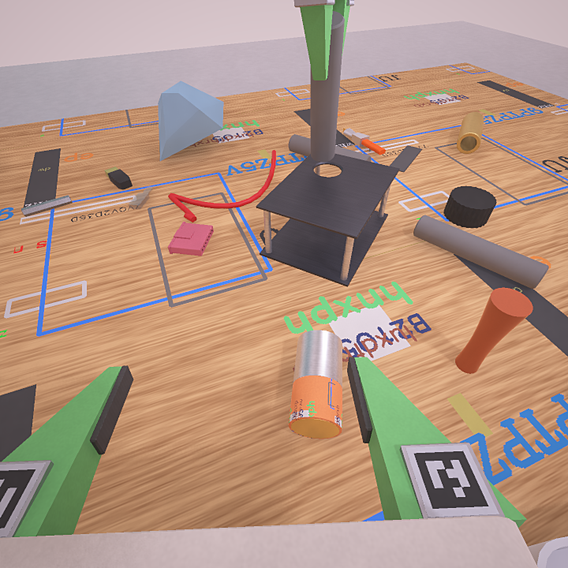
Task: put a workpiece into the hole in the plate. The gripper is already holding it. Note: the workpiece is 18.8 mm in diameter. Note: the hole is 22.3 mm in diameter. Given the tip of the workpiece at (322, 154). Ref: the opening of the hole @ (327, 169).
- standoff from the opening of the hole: 11.3 mm
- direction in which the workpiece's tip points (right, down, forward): [0.07, 0.47, 0.88]
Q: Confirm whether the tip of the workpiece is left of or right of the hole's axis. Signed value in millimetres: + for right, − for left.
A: -4.9
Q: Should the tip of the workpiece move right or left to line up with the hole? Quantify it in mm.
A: right, 4.9 mm
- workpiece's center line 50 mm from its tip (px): (324, 93)
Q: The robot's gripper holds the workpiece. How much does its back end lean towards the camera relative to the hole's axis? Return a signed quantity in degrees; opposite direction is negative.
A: 16
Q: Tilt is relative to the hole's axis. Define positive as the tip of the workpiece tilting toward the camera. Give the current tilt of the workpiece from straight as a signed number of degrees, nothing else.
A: -16
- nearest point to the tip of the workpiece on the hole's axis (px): (328, 155)
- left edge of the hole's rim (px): (313, 168)
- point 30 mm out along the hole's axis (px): (331, 131)
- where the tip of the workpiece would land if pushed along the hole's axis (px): (321, 168)
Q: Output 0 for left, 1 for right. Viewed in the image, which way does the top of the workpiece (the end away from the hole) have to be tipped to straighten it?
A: 1
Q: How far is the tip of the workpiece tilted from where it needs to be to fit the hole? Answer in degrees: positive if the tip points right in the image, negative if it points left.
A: +2°
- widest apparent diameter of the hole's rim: 28 px
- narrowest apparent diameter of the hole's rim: 14 px
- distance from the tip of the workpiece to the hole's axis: 5.0 mm
